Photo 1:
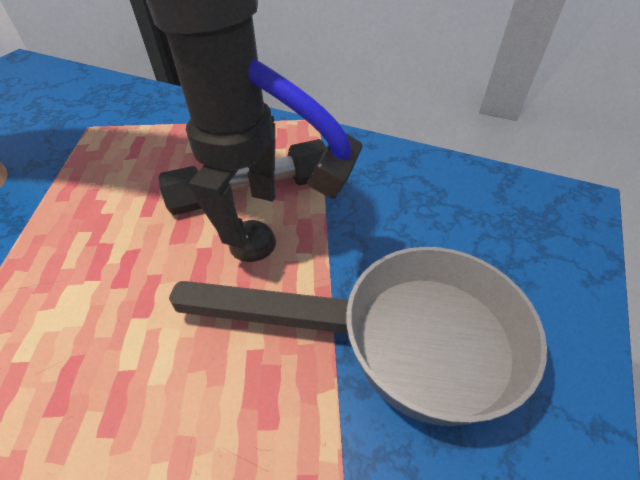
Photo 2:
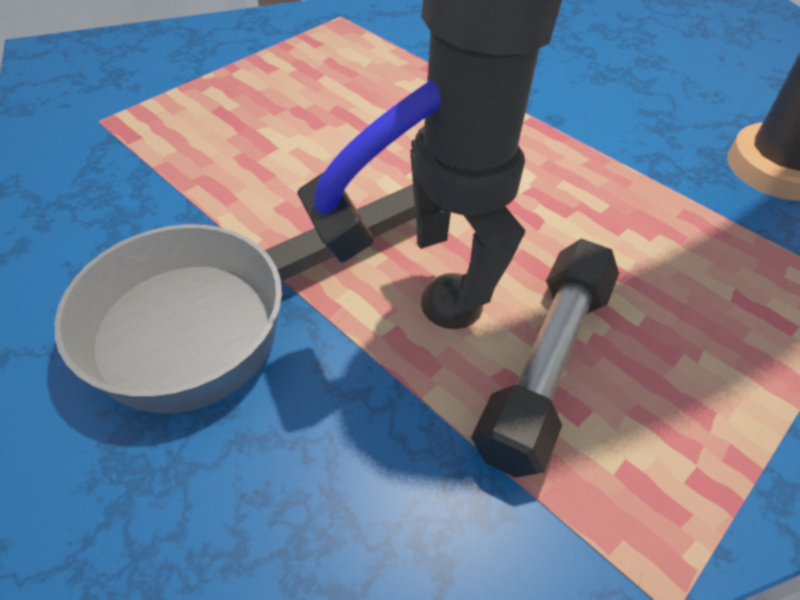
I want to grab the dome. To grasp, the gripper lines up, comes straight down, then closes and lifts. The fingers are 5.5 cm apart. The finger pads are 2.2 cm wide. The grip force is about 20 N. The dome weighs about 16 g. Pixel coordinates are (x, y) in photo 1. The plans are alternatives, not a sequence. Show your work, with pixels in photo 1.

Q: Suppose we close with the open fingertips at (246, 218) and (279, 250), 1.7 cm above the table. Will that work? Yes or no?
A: Way in: clear.
The fingers overlap it by 0.7 cm from their tips.
They meet a corner or a slope.
That's too steep for friction to hold.
Answer: No

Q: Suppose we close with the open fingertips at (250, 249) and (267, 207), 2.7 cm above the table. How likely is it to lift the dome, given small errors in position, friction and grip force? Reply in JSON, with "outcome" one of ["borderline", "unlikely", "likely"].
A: Way in: clear.
Between the pads: nothing. They close 0.4 cm short of it.
Answer: {"outcome": "unlikely"}
